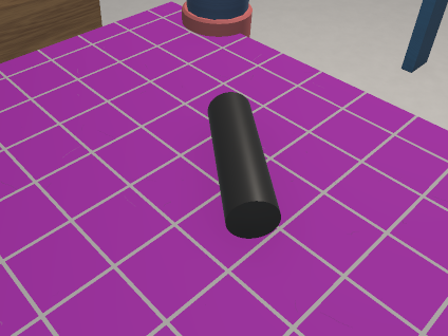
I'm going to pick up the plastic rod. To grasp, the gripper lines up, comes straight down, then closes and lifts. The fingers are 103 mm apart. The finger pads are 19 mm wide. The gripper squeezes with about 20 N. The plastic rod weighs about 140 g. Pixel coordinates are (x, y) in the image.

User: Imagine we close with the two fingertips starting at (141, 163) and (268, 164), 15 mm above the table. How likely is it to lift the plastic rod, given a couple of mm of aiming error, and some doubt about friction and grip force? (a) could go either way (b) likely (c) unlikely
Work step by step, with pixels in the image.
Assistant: Way in: clear.
The fingers overlap it by 24 mm from their tips.
Width at the pads: 38 mm
Once gripped, the pads press on it head-on.
Weight: about 140 g
Center of mass: (239, 157), 2 mm horizontally from the middle of where it's gripped
The pads can hold that.
Answer: b
